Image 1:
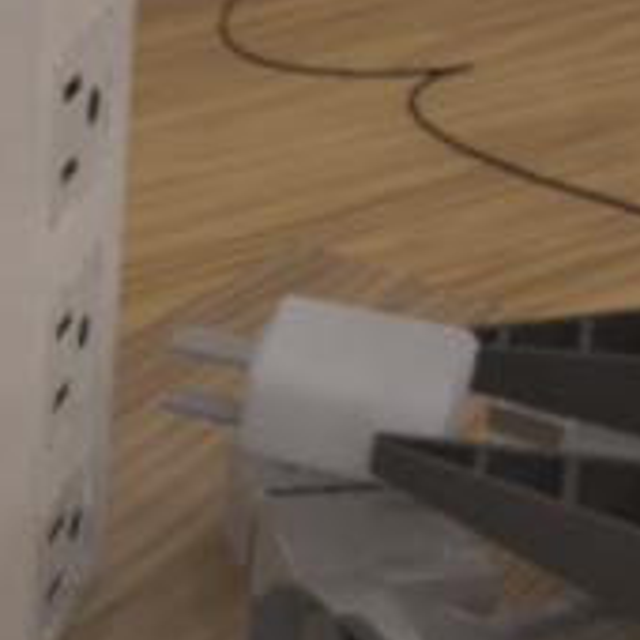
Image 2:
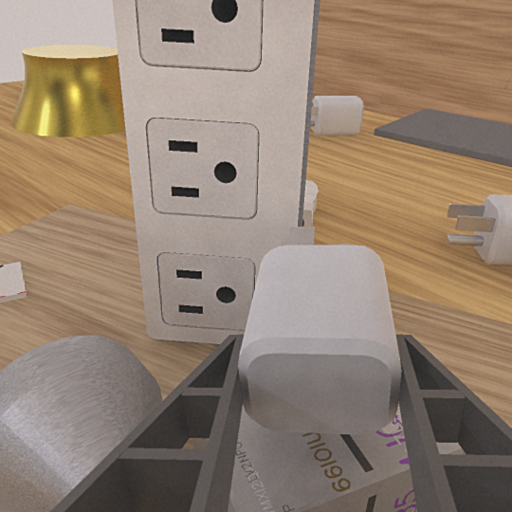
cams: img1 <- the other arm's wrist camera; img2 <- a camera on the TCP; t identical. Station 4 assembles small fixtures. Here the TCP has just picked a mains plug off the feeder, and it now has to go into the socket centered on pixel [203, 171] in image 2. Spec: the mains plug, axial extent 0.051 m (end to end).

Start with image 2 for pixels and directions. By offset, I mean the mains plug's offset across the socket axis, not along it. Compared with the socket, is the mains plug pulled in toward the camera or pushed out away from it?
Pushed out
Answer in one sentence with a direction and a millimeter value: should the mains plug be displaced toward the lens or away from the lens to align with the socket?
It should be displaced 10.2 mm toward the lens.
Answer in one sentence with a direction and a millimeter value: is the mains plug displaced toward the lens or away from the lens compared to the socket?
It is displaced 10.2 mm away from the lens.
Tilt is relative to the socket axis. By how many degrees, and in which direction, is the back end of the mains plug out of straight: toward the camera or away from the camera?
2°, away from the camera
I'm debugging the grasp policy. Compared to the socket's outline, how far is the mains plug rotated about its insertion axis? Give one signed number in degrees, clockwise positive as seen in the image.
-6°
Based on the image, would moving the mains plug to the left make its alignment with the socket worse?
No
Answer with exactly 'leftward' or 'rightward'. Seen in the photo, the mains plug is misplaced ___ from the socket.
rightward
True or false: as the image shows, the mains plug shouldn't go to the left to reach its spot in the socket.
False
